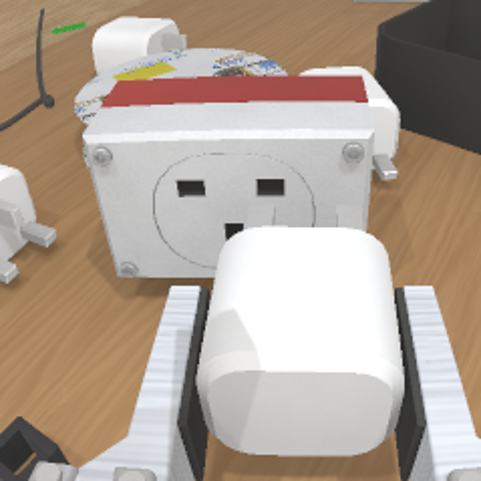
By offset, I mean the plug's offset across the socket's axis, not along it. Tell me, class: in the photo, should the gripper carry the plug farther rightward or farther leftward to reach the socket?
It should carry it farther leftward.
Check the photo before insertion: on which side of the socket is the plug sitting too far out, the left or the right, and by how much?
The right, 20 mm
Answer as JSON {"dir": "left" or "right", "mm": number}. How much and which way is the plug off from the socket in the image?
{"dir": "right", "mm": 20}
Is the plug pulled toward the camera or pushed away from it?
pulled
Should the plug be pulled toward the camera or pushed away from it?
pushed
